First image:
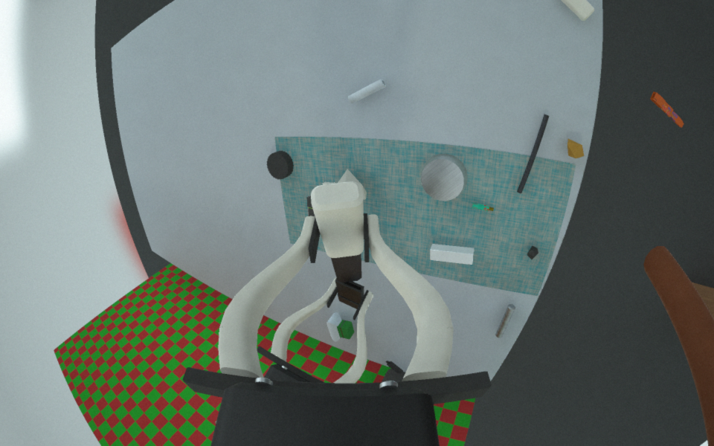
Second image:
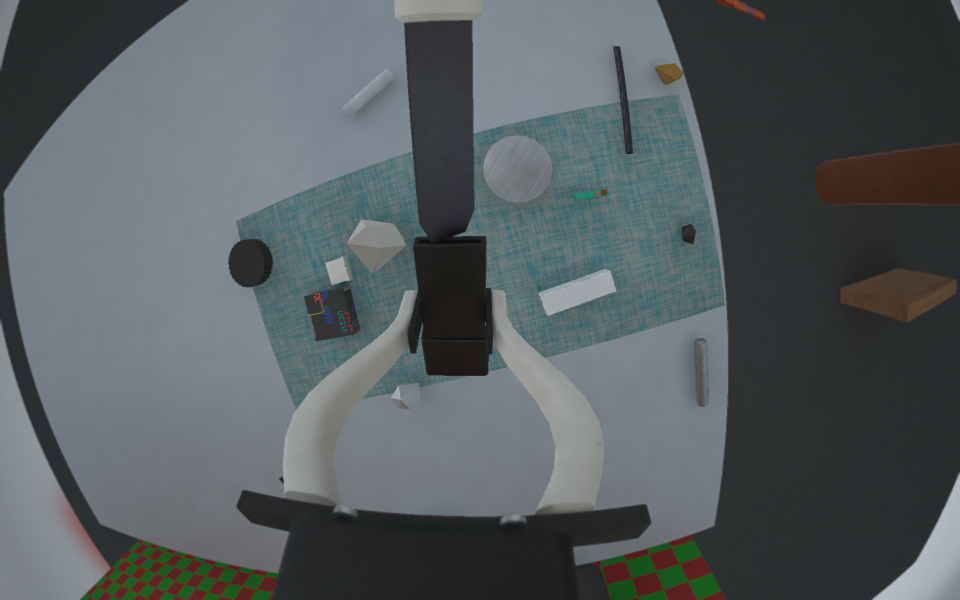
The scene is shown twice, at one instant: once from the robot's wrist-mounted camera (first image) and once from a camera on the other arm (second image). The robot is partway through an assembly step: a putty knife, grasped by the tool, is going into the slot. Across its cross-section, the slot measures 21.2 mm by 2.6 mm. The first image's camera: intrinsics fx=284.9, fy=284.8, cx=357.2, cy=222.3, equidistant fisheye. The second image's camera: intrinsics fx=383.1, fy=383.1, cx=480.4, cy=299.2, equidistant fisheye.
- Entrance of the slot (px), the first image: [349, 283]
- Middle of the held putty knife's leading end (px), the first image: [350, 281]
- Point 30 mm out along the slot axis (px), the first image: [348, 271]
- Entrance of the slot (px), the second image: [449, 240]
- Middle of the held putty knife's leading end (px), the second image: [448, 236]
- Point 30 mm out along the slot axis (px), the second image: [446, 156]
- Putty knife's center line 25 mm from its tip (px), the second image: [445, 169]
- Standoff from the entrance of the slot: 0.2 mm
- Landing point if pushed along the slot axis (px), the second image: [448, 237]
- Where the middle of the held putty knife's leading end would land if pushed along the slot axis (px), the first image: [350, 281]
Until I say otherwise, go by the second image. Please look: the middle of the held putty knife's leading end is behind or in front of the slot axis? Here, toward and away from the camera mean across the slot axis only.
Behind
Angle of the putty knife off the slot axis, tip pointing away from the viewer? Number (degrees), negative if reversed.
1
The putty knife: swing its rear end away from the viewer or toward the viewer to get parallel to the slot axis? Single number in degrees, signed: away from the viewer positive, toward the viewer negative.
1
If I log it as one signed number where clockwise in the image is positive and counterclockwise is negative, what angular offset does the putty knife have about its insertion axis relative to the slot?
-33°
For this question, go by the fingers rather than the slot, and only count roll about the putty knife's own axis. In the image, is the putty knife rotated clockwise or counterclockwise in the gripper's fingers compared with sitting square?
counterclockwise
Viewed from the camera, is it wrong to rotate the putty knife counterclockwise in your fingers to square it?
Yes
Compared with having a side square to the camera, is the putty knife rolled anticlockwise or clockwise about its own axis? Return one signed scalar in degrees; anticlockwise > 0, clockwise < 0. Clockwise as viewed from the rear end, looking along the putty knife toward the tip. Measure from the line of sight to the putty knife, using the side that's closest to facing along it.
27
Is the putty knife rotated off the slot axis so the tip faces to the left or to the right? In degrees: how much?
0°
